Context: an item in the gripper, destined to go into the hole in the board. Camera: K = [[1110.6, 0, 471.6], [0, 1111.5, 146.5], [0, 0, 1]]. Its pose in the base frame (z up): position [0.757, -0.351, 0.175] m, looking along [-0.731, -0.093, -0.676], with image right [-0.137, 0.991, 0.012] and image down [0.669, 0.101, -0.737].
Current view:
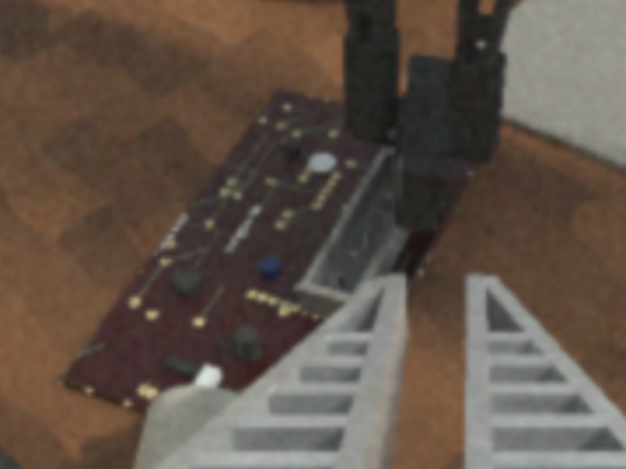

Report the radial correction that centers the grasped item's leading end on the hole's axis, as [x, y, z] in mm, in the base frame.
[12.3, -7.8, 0.0]
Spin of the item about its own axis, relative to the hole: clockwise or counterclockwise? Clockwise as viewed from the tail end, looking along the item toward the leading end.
counterclockwise
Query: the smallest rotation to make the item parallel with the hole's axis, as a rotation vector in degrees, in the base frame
[7, 6, 0]
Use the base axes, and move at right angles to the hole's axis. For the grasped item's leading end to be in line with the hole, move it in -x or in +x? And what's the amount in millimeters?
+x, 12.3 mm
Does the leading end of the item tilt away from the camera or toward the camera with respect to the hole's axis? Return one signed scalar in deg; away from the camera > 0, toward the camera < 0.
-4
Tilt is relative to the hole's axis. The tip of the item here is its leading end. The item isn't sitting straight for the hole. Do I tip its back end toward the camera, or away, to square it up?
Toward
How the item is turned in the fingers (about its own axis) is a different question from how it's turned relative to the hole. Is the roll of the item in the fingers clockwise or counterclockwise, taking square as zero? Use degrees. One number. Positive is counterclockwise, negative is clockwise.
+20
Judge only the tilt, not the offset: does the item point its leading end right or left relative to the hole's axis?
left
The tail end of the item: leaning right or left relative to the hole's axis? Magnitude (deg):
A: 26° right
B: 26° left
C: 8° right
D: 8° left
C
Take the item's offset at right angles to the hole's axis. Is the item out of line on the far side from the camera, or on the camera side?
On the far side from the camera, 10.2 mm.
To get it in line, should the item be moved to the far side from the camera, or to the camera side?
To the camera side, 10.2 mm.
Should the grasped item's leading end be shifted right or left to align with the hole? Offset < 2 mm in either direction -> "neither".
left
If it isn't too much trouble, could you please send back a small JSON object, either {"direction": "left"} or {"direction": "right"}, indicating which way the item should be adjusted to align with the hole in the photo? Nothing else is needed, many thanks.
{"direction": "left"}
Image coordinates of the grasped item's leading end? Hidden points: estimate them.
(418, 168)
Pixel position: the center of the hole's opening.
(371, 219)
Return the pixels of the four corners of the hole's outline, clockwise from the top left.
(387, 152), (426, 162), (352, 295), (309, 282)
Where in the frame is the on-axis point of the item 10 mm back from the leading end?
(424, 131)
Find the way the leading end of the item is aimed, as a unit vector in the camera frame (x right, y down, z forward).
[-0.15, 0.78, 0.60]
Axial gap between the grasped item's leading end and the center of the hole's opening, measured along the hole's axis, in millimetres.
3.9 mm
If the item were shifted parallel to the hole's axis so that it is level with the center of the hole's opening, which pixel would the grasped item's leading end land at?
(418, 182)
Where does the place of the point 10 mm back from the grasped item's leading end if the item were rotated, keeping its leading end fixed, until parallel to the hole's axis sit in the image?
(417, 133)
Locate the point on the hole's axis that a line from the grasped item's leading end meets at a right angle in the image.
(370, 206)
